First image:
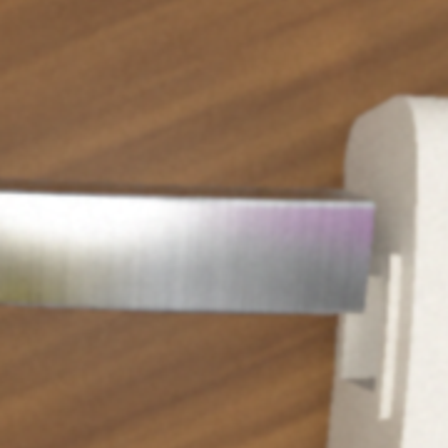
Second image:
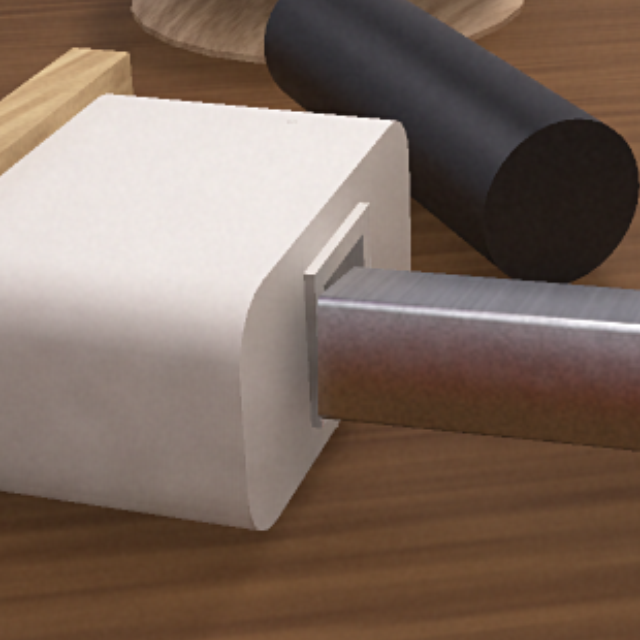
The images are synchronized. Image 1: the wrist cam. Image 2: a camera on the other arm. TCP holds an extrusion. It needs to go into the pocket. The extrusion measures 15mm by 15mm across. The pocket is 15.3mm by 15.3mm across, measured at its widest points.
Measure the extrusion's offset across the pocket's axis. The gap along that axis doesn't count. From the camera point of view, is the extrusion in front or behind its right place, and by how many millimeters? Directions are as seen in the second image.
In front, 11.2 mm

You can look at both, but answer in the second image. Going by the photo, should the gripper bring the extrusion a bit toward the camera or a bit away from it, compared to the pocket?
A bit away from the camera, 11.2 mm.

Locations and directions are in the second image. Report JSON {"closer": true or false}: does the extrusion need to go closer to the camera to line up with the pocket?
{"closer": false}

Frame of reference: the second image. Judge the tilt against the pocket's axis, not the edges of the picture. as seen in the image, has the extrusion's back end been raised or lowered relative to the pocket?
it's been raised.

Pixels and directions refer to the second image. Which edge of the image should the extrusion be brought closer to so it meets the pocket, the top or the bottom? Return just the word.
top

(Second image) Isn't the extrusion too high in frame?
No

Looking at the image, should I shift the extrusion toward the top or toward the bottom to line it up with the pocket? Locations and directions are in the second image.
Shift it toward the top of the image.
